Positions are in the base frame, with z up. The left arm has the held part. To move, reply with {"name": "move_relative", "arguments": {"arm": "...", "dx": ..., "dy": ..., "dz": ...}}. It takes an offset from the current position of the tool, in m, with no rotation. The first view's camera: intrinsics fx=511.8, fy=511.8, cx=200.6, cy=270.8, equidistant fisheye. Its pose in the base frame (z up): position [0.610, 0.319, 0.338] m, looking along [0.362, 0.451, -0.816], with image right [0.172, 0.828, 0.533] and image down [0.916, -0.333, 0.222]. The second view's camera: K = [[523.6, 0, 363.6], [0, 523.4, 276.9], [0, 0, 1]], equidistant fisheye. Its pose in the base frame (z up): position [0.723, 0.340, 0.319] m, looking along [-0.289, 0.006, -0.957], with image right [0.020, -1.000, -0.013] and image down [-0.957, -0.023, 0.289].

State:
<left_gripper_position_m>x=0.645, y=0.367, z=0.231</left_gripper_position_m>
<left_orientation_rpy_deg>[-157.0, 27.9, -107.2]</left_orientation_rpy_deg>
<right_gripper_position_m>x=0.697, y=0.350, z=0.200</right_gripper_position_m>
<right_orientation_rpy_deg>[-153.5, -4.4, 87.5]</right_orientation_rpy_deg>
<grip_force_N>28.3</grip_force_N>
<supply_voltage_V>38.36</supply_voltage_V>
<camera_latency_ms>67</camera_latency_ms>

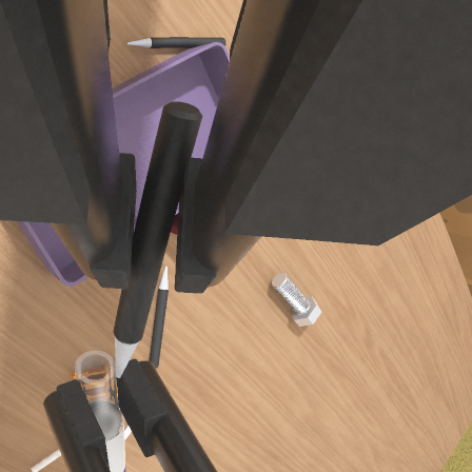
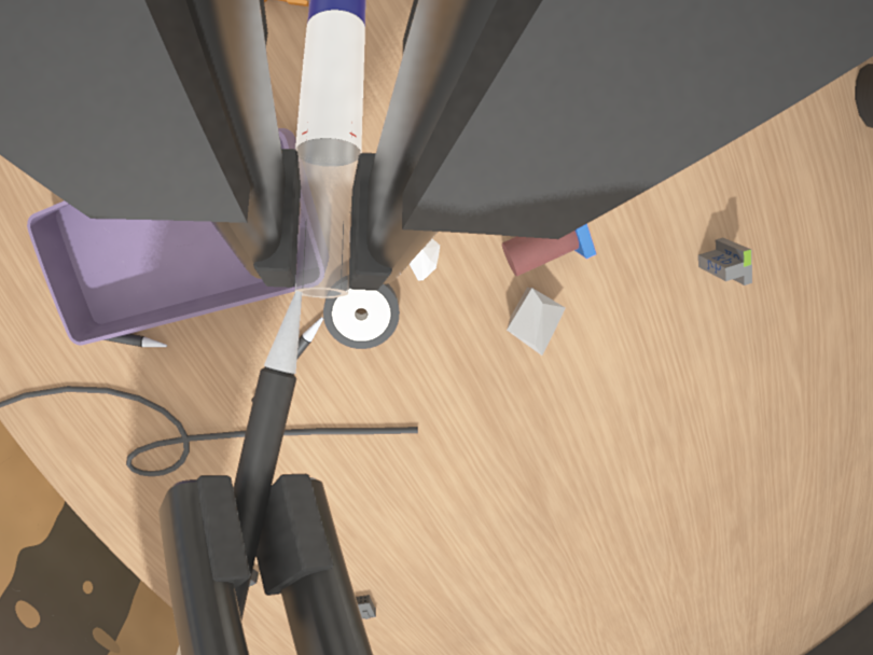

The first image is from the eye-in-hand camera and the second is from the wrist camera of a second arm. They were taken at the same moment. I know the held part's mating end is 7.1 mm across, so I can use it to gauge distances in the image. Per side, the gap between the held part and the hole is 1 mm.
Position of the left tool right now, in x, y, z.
x=0.645, y=0.367, z=0.231
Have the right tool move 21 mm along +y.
{"name": "move_relative", "arguments": {"arm": "right", "dx": 0.000, "dy": 0.021, "dz": 0.000}}
